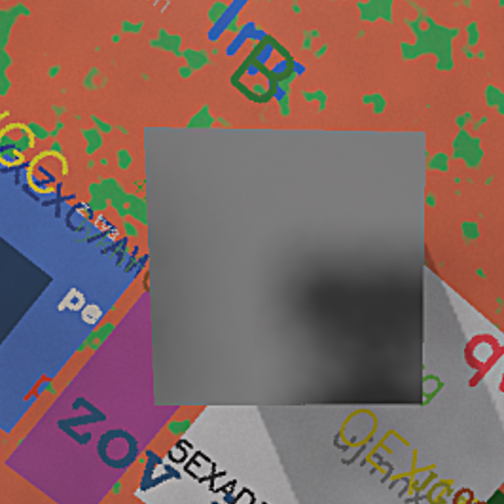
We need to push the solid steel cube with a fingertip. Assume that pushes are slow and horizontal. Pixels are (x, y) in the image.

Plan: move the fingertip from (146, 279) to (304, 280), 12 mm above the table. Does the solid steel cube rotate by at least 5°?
No.
